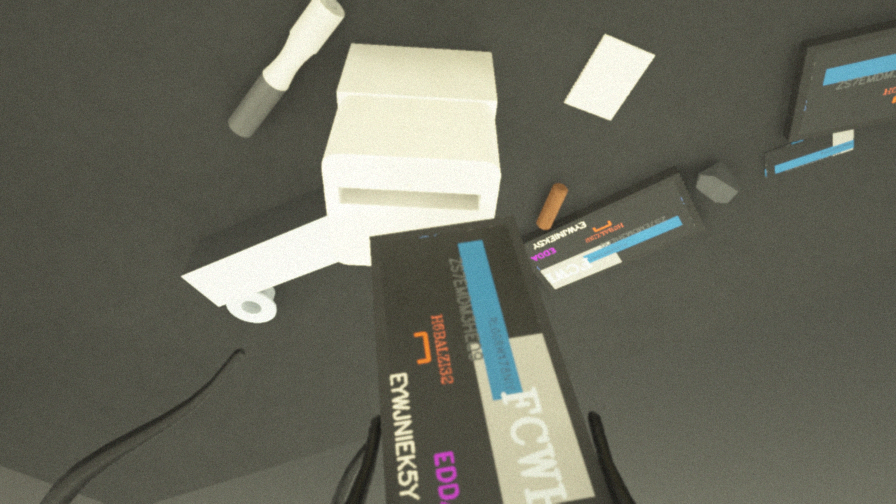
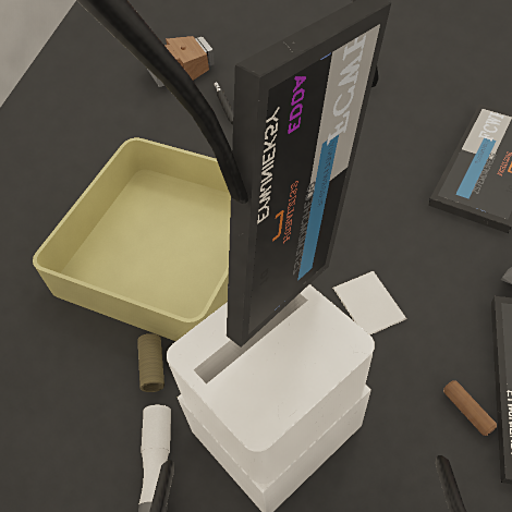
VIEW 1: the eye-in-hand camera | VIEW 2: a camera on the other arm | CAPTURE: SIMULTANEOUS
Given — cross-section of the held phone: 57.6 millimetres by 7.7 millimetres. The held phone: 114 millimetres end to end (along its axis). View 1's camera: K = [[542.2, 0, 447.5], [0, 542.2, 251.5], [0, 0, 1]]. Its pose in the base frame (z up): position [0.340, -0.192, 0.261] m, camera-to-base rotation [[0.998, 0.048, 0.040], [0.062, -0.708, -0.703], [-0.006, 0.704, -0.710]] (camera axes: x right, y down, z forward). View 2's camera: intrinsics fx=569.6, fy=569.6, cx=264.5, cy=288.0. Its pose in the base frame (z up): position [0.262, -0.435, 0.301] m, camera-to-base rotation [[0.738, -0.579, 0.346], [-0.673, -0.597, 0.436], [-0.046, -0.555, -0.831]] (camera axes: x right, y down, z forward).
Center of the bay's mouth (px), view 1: (409, 199)
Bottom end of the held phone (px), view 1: (442, 231)
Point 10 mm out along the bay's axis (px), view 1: (408, 214)
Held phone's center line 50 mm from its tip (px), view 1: (462, 333)
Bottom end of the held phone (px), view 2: (280, 300)
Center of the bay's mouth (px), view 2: (252, 333)
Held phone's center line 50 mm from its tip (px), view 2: (293, 211)
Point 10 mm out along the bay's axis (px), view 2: (251, 322)
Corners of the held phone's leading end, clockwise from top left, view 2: (226, 336), (314, 258), (328, 267), (240, 348)
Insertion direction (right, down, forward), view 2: [0.05, 0.55, 0.83]
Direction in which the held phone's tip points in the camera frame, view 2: [-0.07, 0.63, 0.77]
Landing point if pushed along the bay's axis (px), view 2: (281, 319)
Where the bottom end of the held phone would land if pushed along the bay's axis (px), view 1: (442, 206)
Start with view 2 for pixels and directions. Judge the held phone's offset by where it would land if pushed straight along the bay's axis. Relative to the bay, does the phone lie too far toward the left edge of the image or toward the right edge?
It lies too far toward the right edge.
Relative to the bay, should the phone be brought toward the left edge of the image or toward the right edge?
It should be brought toward the left edge.
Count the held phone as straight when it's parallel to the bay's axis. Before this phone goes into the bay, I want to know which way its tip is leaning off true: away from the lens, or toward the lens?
Toward the lens
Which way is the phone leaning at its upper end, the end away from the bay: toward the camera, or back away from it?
Back away from it
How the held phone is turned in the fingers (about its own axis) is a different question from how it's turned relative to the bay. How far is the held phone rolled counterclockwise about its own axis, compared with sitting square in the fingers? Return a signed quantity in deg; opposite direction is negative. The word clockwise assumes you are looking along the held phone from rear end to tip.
0
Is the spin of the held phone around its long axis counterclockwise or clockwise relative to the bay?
Counterclockwise
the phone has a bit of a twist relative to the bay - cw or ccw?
ccw
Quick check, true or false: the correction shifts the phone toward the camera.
True
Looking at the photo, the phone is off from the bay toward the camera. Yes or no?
No
